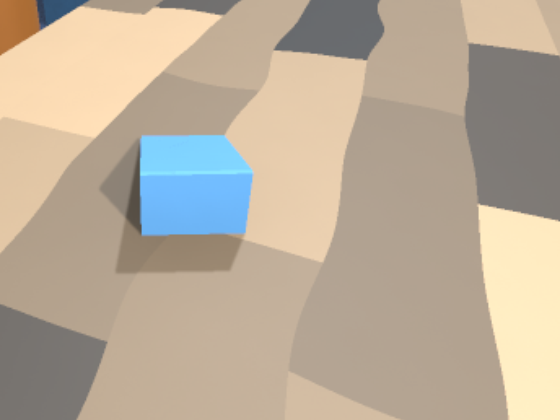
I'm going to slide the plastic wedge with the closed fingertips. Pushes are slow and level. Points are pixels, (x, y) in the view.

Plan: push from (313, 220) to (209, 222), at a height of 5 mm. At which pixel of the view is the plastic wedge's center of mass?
(189, 176)

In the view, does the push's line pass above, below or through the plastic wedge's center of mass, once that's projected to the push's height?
Below it

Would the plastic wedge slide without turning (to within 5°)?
No.
